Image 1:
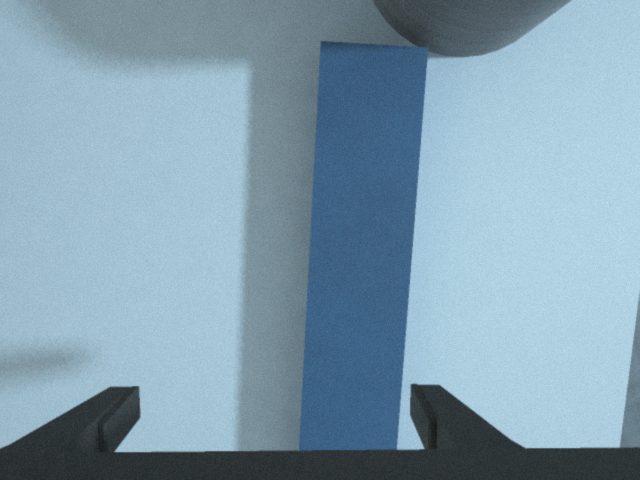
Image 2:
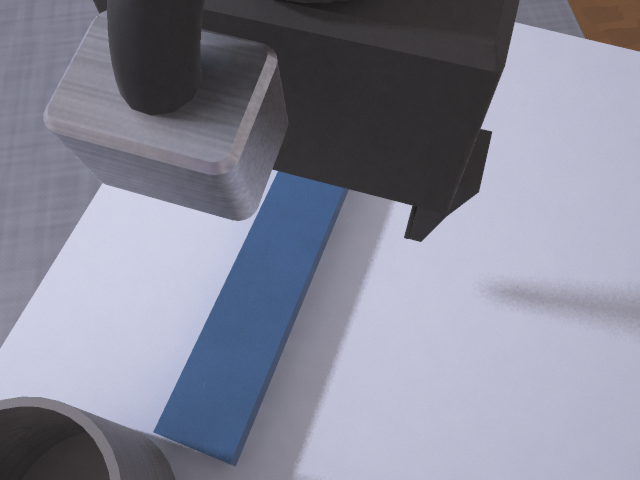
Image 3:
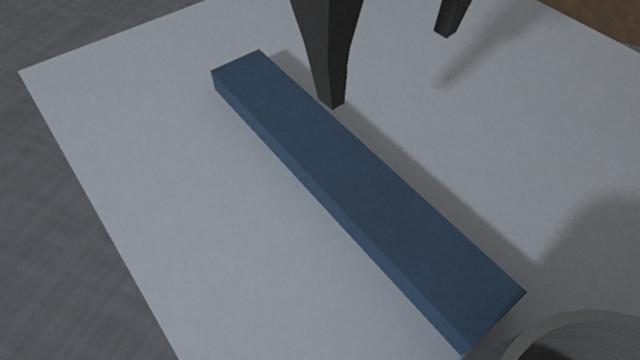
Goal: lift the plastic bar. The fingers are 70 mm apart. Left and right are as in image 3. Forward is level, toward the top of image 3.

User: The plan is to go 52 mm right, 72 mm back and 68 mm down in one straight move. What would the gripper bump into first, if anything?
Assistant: The plastic bar
